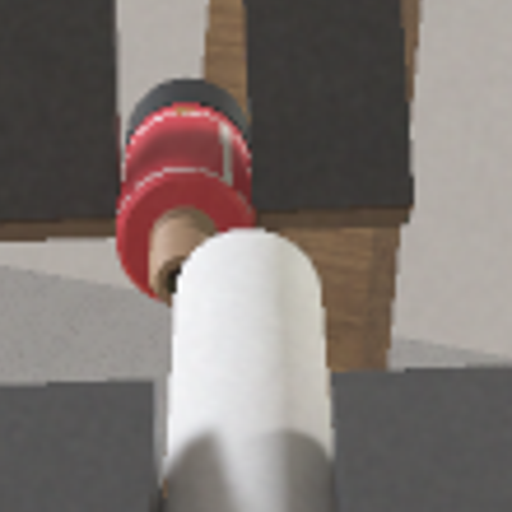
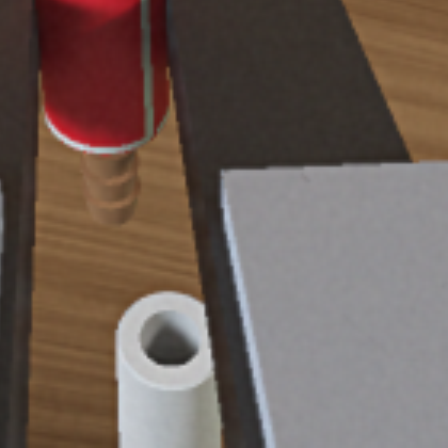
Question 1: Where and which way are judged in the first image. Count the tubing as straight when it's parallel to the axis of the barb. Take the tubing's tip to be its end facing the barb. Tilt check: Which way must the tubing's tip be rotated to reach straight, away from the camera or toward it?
The tip must be rotated 6° away from the camera.

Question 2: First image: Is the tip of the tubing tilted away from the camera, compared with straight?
No

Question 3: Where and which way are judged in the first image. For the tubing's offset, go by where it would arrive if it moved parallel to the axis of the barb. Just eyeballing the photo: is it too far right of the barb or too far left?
It's too far right.

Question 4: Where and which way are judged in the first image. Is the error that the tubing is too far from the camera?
No

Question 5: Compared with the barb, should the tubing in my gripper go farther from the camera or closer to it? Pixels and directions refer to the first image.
It should go farther from the camera.

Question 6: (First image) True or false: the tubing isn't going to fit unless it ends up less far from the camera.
False
